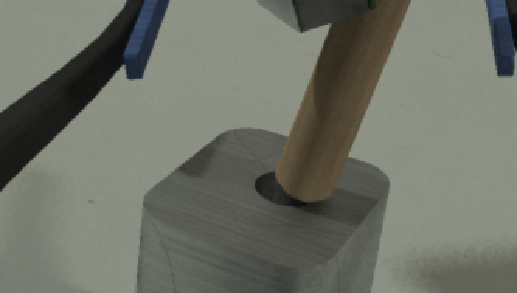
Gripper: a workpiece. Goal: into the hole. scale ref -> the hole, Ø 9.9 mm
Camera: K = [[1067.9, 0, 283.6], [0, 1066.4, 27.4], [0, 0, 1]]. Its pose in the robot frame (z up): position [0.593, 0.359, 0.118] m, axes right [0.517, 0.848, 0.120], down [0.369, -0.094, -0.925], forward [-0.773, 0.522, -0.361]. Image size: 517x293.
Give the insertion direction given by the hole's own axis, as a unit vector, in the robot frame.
[0.00, 0.00, -1.00]
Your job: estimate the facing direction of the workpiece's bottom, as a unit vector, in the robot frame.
[-0.14, -0.14, -0.98]
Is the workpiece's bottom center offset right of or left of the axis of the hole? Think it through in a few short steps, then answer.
Bottom at [301, 188], hole at [289, 188]
Gap along the axis ≈ 0.7 mm
Pushed straight in, it lands at [300, 193]
Its miss has a component of 12.4 px right
Scale that way ≈ 7.07 px/mm
Offset = 12.4 / 7.07 = 1.8 mm
Answer: right
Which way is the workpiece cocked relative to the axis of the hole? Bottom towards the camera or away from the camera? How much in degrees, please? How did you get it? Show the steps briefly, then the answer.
If it were straight, the workpiece would be seen about 60° from end-on
It's seen about 59° from end-on
Its top leans 60 - 59 = 1° towards the camera, so its bottom points away from the camera
Answer: 1° away
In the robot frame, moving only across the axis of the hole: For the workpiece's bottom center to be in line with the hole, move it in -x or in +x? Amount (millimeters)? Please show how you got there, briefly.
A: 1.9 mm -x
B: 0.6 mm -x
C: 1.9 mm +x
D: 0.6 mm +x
Move right ≈ -1.8 mm, along [0.59, 0.81, 0.00]
Move away from the camera ≈ 1.0 mm, along [-0.81, 0.59, 0.00]
x: -1.8 × 0.59 + 1.0 × -0.81 = -1.9 mm
Answer: A
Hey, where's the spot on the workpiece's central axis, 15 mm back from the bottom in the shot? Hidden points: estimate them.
[336, 99]
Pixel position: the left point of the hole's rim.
[254, 183]
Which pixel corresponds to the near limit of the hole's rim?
[286, 205]
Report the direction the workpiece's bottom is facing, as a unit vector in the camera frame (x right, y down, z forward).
[-0.31, 0.87, 0.39]
